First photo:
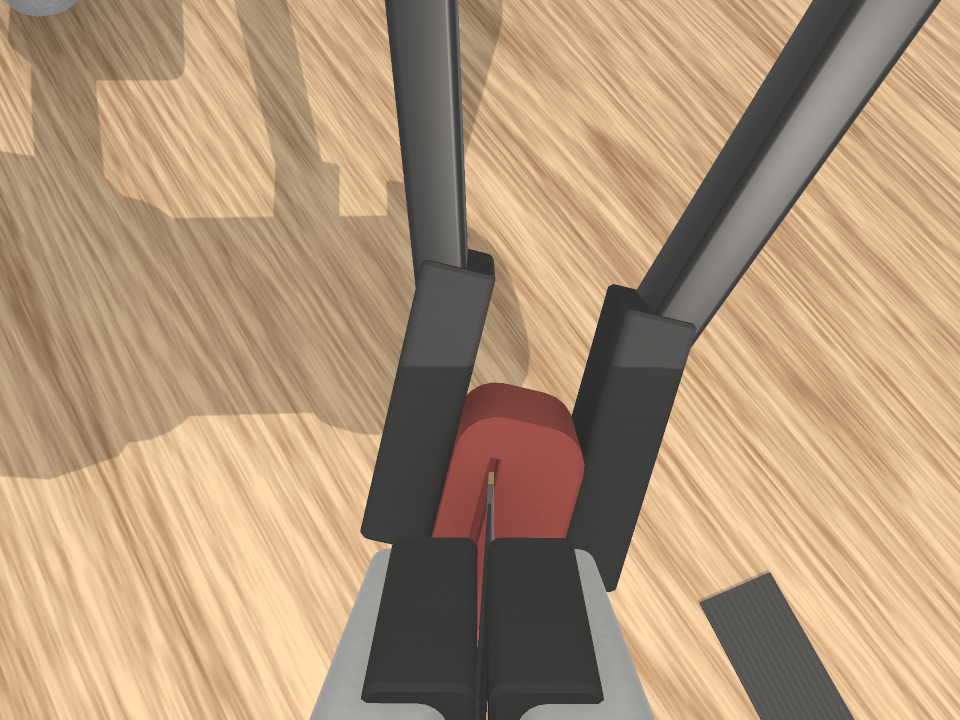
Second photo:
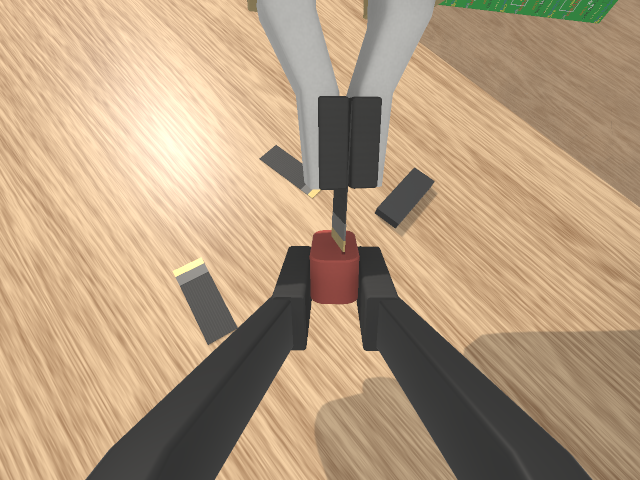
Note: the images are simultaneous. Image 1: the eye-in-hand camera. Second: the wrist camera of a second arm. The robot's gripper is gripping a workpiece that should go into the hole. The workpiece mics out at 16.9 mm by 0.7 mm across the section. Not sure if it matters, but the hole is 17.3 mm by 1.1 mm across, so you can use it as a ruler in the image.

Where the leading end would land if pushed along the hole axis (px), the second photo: (337,244)
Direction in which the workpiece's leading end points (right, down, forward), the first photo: [0.04, -0.26, 0.97]
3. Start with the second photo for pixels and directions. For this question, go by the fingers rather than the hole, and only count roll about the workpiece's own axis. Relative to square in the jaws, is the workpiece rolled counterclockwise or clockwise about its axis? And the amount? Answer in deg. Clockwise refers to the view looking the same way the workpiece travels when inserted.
0°
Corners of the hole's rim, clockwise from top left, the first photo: (491,459), (499,461), (467,581), (459,579)
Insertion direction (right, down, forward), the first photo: [0.00, -0.26, 0.97]
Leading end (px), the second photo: (337,243)
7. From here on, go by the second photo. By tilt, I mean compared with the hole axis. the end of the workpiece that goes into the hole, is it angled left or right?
left
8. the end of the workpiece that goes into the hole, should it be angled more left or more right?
right
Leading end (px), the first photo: (491,533)
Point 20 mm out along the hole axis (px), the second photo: (343,190)
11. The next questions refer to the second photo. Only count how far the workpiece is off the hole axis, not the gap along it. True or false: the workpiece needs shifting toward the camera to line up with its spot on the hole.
True
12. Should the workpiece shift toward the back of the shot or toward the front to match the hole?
Toward the front
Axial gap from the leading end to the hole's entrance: 0.2 mm
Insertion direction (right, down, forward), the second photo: [0.00, 0.93, 0.37]
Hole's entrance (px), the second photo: (342,245)
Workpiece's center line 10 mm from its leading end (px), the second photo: (338,217)
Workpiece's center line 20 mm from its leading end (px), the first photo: (486,612)
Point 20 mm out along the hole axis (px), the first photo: (478,599)
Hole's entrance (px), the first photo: (479,521)
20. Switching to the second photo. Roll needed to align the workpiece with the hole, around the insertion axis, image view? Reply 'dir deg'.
cw 14
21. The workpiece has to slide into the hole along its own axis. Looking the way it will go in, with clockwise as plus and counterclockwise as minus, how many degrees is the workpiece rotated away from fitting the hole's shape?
-14°
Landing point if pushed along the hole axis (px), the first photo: (491,532)
